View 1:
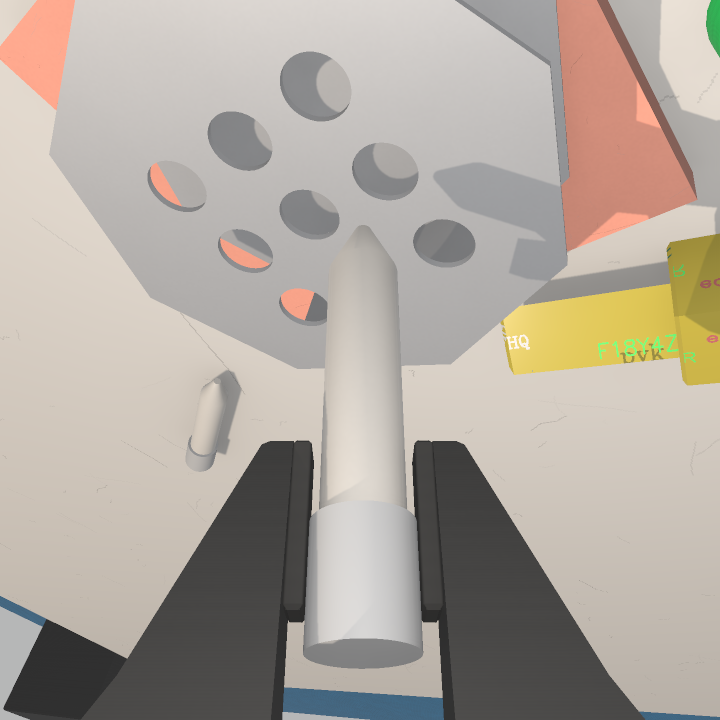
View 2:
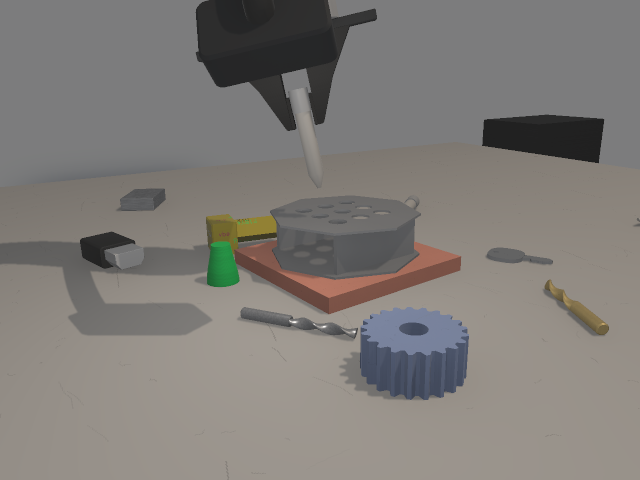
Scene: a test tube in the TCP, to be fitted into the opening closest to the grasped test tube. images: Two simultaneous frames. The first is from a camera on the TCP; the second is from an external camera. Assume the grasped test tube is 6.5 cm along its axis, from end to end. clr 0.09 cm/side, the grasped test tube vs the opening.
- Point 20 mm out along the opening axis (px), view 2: [319, 187]
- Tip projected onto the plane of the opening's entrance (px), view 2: [320, 217]

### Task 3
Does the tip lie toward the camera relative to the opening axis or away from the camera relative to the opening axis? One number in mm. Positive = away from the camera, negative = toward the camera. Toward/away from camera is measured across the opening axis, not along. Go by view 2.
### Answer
-3

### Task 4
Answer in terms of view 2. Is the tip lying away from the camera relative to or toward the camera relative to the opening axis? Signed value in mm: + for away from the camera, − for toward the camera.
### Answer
-3
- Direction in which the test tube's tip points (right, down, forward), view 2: [0.22, 0.95, 0.25]
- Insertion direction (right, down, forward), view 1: [0.20, -0.77, 0.61]
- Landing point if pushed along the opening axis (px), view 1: [385, 158]
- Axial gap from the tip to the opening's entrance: 20 mm
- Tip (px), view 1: [363, 231]
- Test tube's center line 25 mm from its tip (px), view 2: [311, 150]
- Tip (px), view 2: [319, 187]
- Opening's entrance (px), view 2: [320, 215]
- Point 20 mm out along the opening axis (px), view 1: [363, 244]
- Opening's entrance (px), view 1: [385, 172]

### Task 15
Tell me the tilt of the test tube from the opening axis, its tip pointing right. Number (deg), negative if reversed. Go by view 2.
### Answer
11.3

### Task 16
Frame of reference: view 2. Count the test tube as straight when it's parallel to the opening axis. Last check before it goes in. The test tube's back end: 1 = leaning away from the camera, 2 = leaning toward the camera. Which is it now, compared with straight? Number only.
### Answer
1

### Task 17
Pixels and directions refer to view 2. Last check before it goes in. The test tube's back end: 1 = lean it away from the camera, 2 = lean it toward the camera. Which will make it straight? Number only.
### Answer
2
